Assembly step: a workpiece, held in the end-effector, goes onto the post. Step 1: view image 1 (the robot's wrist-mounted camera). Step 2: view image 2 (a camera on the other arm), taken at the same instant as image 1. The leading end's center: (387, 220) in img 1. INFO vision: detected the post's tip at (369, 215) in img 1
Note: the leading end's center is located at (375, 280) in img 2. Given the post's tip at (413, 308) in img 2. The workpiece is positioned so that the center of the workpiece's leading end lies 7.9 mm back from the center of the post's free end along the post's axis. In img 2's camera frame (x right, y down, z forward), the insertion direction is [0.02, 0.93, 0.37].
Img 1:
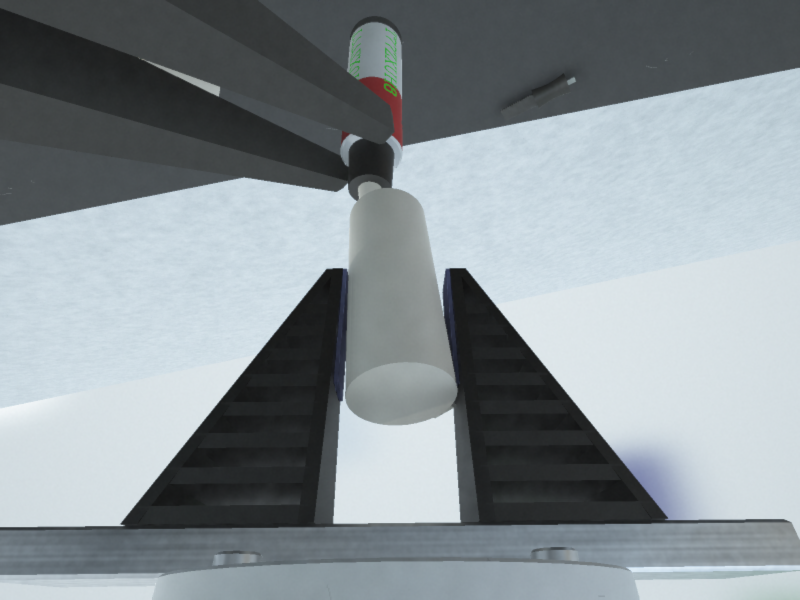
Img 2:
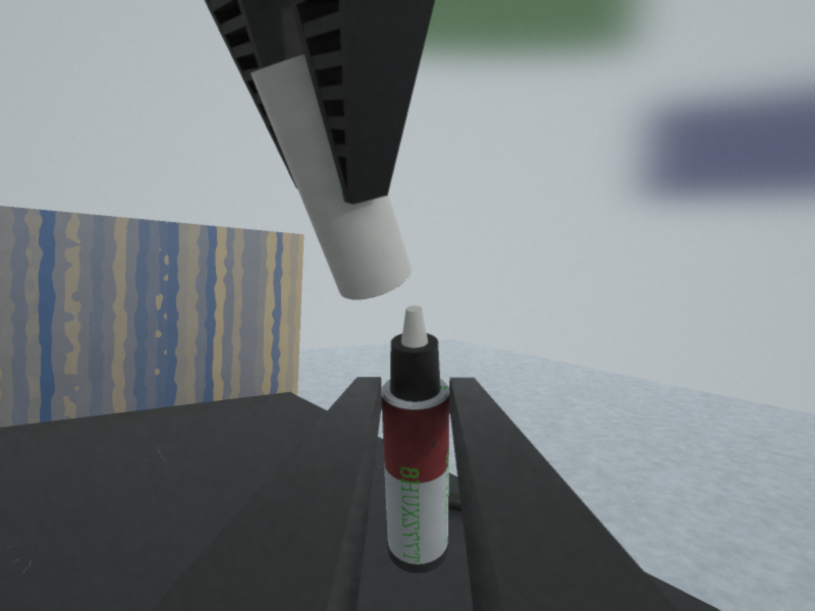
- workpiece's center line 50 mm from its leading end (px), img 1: (400, 386)
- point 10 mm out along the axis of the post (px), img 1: (367, 245)
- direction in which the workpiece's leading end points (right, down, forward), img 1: [-0.07, -0.69, 0.72]
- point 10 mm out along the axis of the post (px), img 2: (413, 271)
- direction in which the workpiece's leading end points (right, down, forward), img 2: [0.28, 0.84, 0.45]
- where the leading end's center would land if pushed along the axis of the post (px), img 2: (377, 309)
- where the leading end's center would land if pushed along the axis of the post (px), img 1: (387, 196)
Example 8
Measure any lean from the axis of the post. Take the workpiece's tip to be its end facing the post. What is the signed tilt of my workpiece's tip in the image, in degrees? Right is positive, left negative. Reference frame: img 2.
16°
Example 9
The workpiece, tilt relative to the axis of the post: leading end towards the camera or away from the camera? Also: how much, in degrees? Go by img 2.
away, 6°
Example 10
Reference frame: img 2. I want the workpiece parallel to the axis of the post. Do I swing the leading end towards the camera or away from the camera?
towards
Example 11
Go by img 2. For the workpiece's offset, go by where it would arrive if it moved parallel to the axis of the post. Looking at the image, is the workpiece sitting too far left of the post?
Yes
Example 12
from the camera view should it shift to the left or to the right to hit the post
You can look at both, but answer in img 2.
to the right
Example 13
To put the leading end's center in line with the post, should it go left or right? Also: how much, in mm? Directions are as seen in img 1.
left, 4.9 mm
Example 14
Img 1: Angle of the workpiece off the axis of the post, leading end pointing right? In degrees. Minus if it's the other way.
-3
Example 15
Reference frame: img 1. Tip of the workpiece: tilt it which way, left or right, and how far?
3° to the right
